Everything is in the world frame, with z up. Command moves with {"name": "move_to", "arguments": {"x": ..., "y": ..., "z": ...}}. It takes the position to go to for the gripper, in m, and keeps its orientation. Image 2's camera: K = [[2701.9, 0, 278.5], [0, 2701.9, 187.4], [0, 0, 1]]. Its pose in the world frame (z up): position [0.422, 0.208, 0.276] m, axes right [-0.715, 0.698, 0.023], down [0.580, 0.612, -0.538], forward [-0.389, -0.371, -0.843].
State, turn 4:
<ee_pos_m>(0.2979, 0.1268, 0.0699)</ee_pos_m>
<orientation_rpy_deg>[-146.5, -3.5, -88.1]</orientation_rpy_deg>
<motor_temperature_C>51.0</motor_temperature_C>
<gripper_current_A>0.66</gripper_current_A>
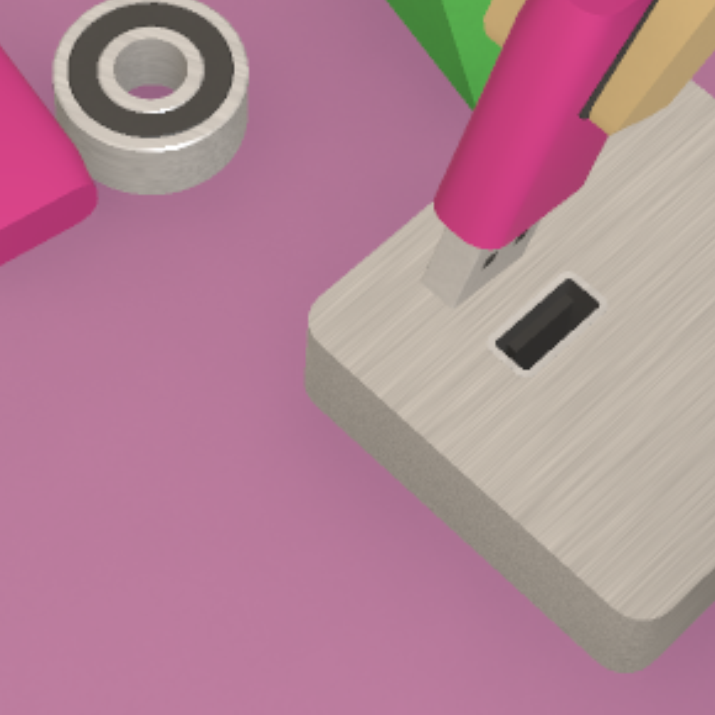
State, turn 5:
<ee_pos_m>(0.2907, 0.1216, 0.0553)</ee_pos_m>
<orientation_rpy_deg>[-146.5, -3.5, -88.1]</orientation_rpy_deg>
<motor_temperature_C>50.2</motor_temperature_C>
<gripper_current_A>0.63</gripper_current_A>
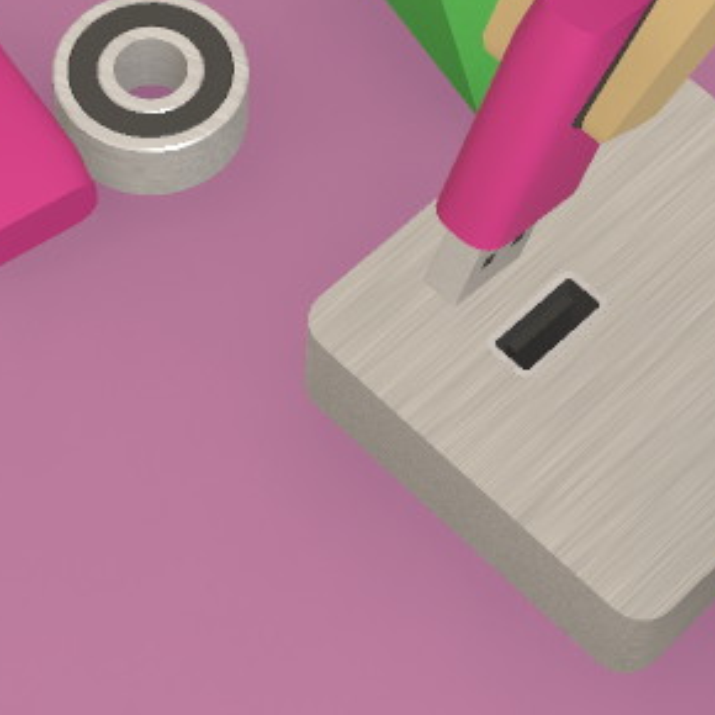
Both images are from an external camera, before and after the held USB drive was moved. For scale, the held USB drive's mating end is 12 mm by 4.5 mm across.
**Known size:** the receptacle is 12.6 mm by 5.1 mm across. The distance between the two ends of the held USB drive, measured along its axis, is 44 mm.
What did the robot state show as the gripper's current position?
(0.2907, 0.1216, 0.0553)

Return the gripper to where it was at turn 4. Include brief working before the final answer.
Now at (0.2907, 0.1216, 0.0553)
Move by (0.0072, 0.0052, 0.0146)
x: 0.2907 + 0.0072 = 0.2979
y: 0.1216 + 0.0052 = 0.1268
z: 0.0553 + 0.0146 = 0.0699
Answer: {"name": "move_to", "arguments": {"x": 0.2979, "y": 0.1268, "z": 0.0699}}

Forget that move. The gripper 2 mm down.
{"name": "move_to", "arguments": {"x": 0.2907, "y": 0.1216, "z": 0.0533}}
